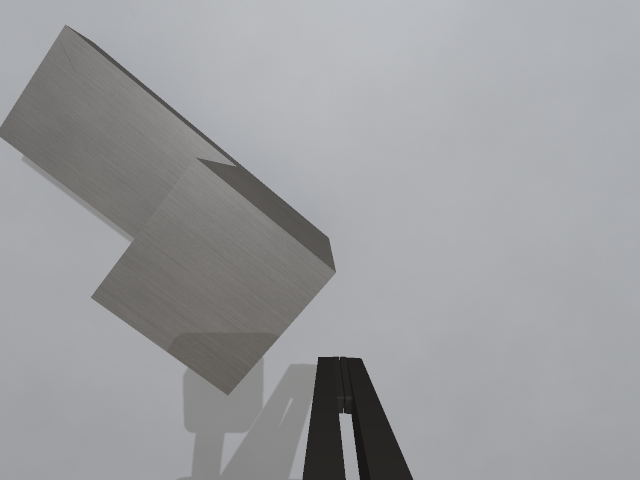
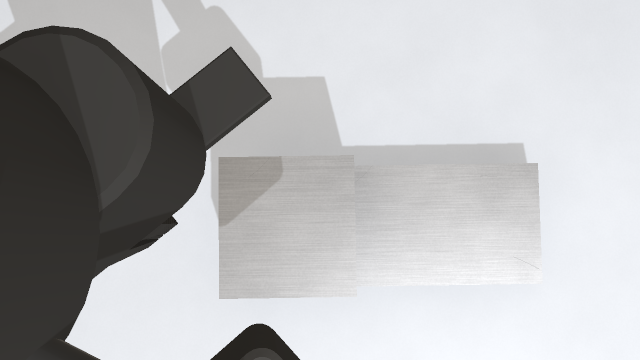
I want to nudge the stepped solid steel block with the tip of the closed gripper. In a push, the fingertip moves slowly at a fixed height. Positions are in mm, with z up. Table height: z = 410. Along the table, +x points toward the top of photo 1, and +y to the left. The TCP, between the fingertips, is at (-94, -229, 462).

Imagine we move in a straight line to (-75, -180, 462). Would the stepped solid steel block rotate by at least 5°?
Yes

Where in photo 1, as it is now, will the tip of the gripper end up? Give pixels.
(200, 312)

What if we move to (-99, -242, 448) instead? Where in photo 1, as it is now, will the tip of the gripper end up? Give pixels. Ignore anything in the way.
(369, 355)

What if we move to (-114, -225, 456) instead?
(327, 399)

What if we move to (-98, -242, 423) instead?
(359, 325)

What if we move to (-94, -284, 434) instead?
(455, 327)

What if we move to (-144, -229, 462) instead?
(337, 479)

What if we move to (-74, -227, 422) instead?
(330, 278)

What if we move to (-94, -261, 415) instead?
(394, 311)
